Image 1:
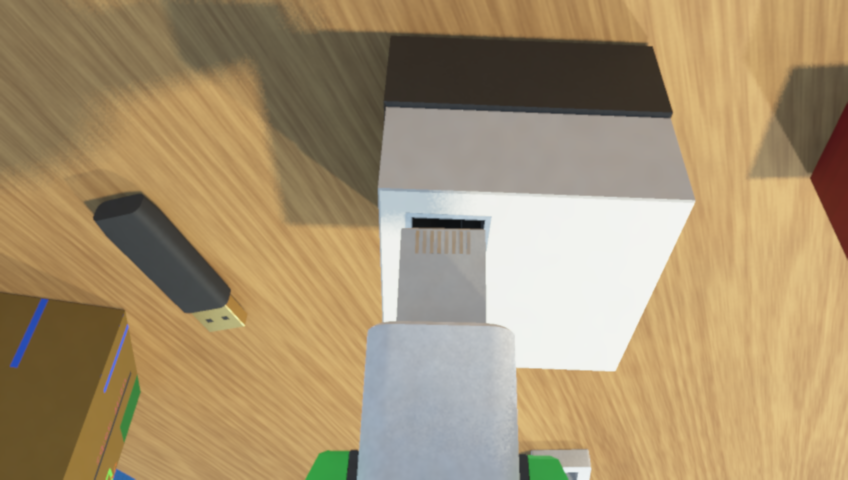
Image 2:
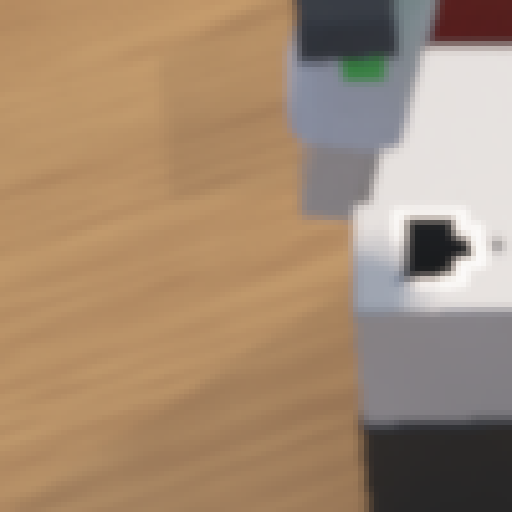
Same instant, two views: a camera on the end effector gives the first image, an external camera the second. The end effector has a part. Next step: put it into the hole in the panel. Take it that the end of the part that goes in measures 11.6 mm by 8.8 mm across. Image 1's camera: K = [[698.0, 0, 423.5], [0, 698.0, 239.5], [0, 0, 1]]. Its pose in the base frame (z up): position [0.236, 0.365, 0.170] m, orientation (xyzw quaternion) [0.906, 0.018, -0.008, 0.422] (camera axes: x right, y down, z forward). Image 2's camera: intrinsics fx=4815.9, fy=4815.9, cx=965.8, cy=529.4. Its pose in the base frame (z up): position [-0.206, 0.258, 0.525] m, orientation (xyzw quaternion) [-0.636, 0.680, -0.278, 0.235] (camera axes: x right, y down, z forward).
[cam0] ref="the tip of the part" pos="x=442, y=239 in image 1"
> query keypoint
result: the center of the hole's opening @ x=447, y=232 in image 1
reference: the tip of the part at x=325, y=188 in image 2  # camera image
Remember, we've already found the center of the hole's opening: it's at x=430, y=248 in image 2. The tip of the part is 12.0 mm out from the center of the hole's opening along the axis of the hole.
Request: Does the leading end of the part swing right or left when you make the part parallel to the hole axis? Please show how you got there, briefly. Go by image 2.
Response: Leading end at x=325, y=188
10 mm back along its center line: x=338, y=130
If it were straight, that would be at x=320, y=129
The difference has a component of 17.6 px right
At about 8.13 px/mm, that's 17.6 / 8.13 = 2.2 mm
Its back end leans asin(2.2 / 10) = 13° that way, so its leading end points left
Answer: right
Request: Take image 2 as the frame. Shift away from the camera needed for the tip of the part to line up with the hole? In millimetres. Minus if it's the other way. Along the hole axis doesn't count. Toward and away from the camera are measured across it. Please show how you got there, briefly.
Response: Image 2: leading end at x=325, y=188, hole at x=430, y=248
Image 1: leading end at x=442, y=239, hole at x=447, y=232
Let g be the gap along the axis, d the offset away from image 2's camera, and s the offset to the right in image 2
s ≈ -12.5 mm
In image 2 it looks 8.2 mm out along the axis: 0.72 g + 0.69 d + 0.01 s = 8.2
In image 1 it looks -0.6 mm across the axis (right is positive): 1.0 d + 0.01 s = -0.6
Solving: g = 12.0 mm, d = -0.5 mm
Answer: 0.5
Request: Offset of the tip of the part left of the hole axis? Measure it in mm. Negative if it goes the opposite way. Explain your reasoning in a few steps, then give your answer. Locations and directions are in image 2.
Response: Leading end at x=325, y=188, hole at x=430, y=248
Gap along the axis ≈ 12.0 mm
Pushed straight in, it lands at x=331, y=257
Its miss has a component of 98.7 px left
Scale that way ≈ 7.9 px/mm
Offset = 98.7 / 7.9 = 12.5 mm
Answer: 12.5
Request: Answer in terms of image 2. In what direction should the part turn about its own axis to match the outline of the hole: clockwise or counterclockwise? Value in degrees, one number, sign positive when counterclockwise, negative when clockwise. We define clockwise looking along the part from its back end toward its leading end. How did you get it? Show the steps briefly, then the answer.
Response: Across its leading end, its midline runs from x=290, y=185 to x=360, y=192
Matched to the hole, that would run from x=290, y=184 to x=360, y=193
So it's rolled about 2° counterclockwise
Answer: -2
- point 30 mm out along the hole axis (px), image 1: x=445, y=396
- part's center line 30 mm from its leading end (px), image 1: x=438, y=457
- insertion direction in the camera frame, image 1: [0.03, -0.76, 0.64]
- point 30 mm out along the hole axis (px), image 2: x=418, y=72
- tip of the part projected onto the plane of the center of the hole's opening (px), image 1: x=443, y=178
